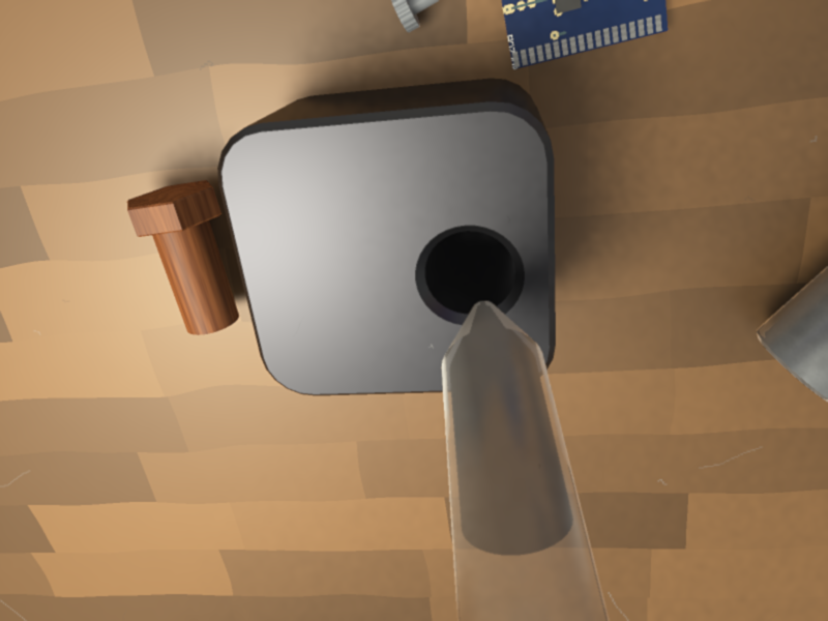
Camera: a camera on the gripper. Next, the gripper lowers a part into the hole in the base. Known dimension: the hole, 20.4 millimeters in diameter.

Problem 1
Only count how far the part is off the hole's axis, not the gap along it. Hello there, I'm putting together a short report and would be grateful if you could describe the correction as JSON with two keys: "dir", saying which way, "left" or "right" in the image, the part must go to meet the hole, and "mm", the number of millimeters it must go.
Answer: {"dir": "left", "mm": 3.5}
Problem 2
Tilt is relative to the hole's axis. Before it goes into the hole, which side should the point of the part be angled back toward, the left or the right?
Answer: It should be angled back toward the right.
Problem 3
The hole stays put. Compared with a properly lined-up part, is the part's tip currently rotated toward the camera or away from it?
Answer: The tip is rotated 12.0° toward the camera.
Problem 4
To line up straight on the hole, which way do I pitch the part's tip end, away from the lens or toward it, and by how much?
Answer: Away from the lens, 12.0°
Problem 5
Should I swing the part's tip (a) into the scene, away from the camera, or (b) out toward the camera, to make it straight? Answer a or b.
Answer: a
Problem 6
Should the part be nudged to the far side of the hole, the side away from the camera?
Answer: No
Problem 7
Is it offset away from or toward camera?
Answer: Away
